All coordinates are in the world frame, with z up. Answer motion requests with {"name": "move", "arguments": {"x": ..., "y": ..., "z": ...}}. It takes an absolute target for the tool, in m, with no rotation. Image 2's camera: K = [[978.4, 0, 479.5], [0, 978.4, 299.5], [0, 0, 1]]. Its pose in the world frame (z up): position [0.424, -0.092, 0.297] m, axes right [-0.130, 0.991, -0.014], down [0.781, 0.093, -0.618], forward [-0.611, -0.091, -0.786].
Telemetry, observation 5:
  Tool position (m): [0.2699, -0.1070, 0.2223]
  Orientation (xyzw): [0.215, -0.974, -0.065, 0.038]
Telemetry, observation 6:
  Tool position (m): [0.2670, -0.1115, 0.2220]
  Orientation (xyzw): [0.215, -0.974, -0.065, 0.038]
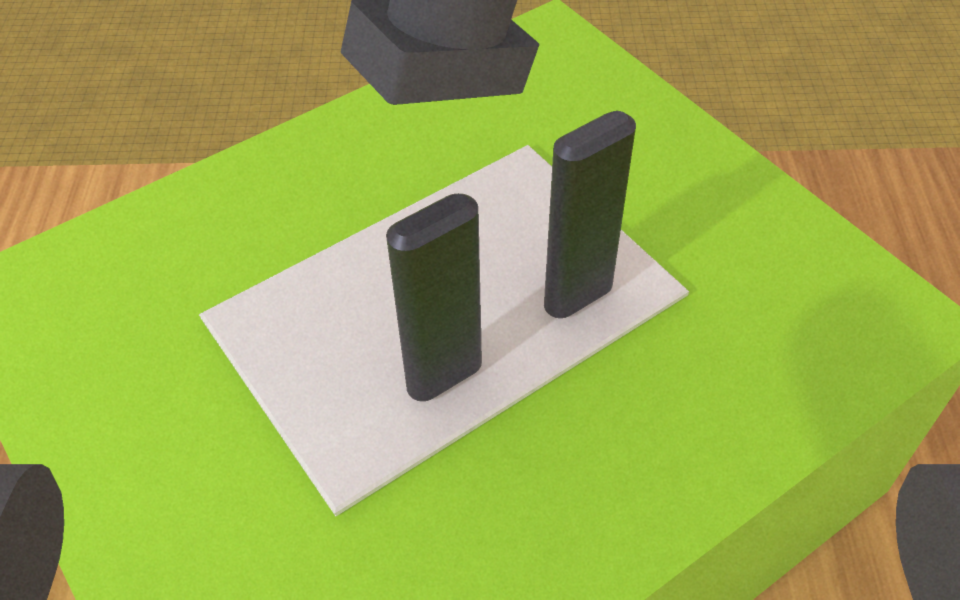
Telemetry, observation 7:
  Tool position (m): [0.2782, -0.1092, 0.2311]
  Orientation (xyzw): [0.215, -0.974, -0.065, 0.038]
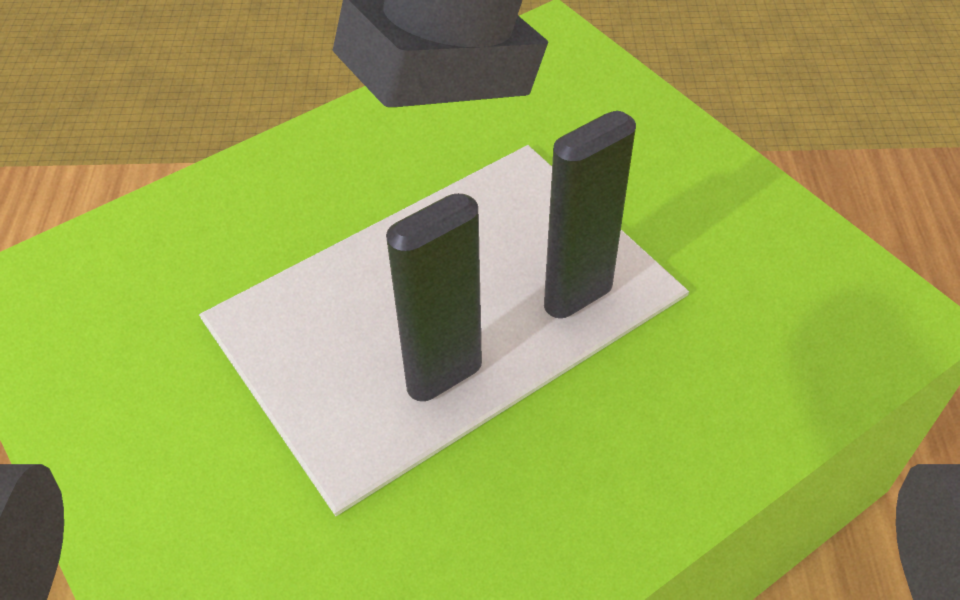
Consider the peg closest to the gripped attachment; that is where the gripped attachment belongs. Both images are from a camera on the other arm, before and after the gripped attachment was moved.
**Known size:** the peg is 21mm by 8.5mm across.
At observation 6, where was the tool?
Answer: [0.2670, -0.1115, 0.2220]
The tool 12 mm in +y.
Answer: {"name": "move", "arguments": {"x": 0.2782, "y": -0.0972, "z": 0.2311}}
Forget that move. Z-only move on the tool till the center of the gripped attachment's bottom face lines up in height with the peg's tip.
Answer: {"name": "move", "arguments": {"x": 0.2782, "y": -0.1092, "z": 0.1966}}
